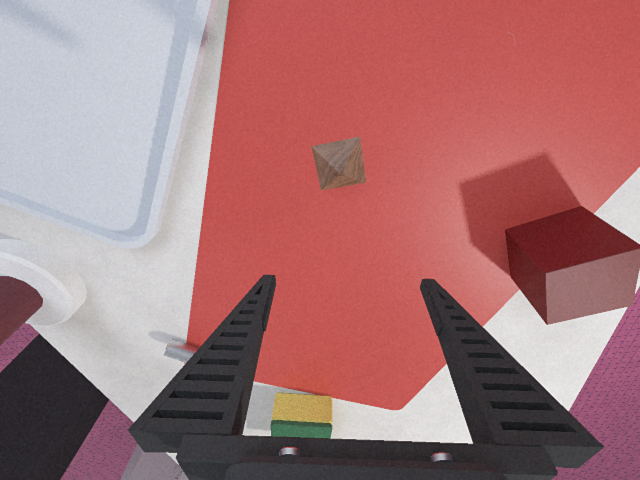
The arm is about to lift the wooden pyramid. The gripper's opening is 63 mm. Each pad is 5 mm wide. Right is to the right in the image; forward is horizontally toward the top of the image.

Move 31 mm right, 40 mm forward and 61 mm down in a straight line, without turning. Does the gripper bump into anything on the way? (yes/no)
no
